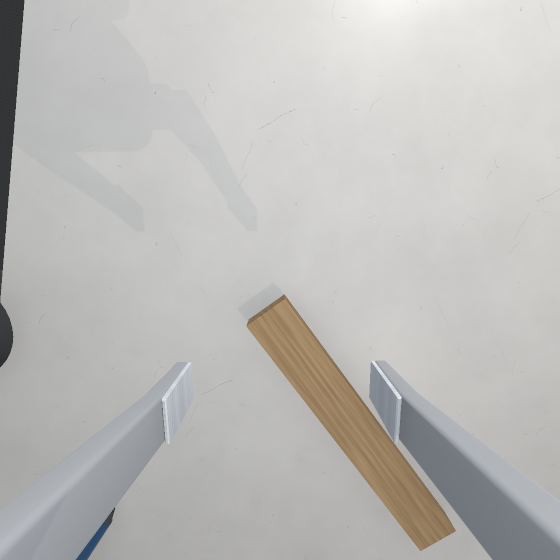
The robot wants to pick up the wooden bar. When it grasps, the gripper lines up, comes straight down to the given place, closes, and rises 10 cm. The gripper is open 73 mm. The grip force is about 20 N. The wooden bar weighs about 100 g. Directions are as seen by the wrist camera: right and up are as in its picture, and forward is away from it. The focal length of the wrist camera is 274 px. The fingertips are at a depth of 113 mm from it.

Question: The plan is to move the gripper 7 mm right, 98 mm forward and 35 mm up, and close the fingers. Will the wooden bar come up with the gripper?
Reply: No.

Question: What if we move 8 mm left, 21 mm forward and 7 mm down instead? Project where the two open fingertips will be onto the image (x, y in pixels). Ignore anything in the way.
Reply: (190, 378) and (339, 377)

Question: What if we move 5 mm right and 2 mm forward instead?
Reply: (206, 378) and (379, 377)
